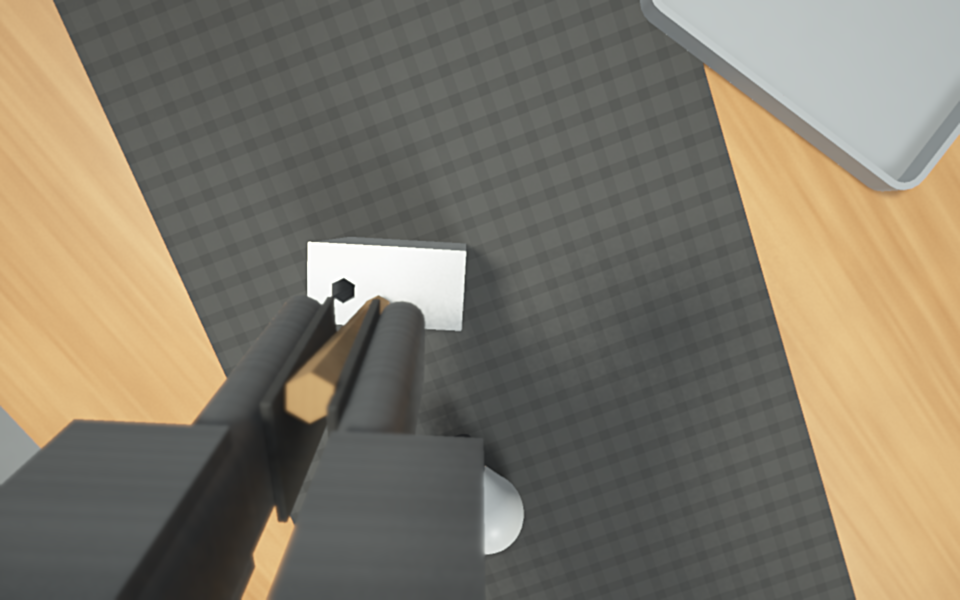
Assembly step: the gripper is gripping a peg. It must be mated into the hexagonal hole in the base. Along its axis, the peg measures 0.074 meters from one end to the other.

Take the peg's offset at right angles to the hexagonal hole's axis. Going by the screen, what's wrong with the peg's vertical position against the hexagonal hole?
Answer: It's low

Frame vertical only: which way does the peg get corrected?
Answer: Toward the top

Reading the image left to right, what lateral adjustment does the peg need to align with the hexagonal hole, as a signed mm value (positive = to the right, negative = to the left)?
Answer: -10.5 mm

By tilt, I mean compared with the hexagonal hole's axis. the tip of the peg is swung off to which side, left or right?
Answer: left

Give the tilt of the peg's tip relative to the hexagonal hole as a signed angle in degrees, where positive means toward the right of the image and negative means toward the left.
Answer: -3°

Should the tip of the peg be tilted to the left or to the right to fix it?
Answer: The tip should be tilted to the right.
